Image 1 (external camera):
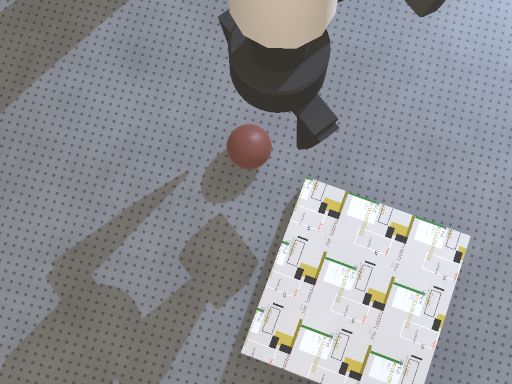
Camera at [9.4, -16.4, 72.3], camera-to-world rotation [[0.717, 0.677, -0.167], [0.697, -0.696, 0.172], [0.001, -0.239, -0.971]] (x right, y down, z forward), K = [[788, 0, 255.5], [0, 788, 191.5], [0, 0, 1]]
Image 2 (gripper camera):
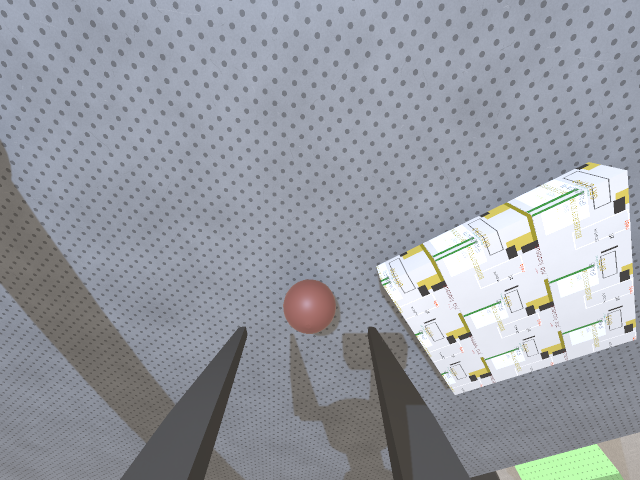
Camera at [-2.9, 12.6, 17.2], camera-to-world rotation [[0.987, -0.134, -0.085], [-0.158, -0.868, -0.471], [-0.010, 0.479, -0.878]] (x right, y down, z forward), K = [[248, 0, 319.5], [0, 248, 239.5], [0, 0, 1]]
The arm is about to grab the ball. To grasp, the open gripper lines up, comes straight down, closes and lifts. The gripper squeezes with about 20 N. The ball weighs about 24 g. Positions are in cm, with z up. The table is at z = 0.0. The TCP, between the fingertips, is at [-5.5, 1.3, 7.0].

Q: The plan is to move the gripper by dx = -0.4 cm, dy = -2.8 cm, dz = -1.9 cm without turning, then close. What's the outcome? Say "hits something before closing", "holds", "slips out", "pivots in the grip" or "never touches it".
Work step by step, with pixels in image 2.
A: Open fingertips: [260, 336] and [360, 336]
Their height above the table: 5.1 cm
Way in: clear.
Between the pads: nothing. They close 0.8 cm short of it.
Answer: never touches it
